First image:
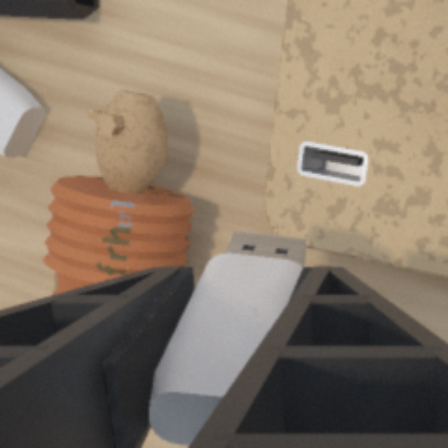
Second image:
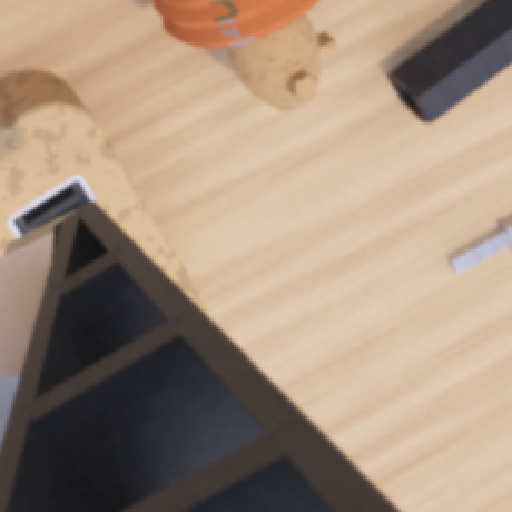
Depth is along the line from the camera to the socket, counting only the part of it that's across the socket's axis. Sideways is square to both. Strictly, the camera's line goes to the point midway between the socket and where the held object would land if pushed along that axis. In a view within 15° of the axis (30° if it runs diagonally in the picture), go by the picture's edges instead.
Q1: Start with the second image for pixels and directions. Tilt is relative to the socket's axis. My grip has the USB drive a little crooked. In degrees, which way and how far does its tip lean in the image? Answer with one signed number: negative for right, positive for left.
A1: -17°
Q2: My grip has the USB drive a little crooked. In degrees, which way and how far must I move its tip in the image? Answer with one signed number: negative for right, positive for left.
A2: 17°
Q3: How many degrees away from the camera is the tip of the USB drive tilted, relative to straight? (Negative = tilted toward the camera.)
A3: 16°
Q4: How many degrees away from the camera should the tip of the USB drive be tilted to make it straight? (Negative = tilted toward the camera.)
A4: -16°
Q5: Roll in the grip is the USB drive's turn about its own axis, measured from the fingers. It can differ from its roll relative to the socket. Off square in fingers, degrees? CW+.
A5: +7°
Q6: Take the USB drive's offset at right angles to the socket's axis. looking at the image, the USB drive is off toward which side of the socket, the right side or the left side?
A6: the left side
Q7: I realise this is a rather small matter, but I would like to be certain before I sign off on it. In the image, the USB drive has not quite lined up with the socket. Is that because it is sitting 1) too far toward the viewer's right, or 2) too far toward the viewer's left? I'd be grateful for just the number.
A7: 2
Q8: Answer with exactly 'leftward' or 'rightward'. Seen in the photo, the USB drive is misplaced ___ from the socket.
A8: leftward
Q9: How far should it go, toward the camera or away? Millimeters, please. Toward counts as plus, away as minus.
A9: -12.9 mm
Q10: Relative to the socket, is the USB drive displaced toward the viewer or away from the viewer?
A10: Toward the viewer
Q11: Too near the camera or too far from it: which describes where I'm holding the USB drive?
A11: Too near the camera.
